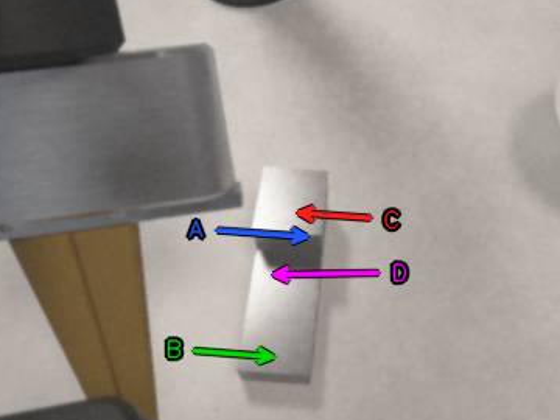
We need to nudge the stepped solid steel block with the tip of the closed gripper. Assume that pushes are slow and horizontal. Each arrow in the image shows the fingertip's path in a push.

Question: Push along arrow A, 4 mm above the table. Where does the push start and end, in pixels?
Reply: From [218, 230] to [305, 236]

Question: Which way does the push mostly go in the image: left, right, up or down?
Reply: right

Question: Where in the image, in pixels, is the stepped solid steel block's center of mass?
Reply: [289, 257]

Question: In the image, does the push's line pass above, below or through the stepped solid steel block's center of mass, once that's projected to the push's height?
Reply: Above it

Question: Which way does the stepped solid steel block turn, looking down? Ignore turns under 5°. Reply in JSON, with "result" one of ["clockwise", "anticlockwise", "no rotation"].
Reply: {"result": "clockwise"}
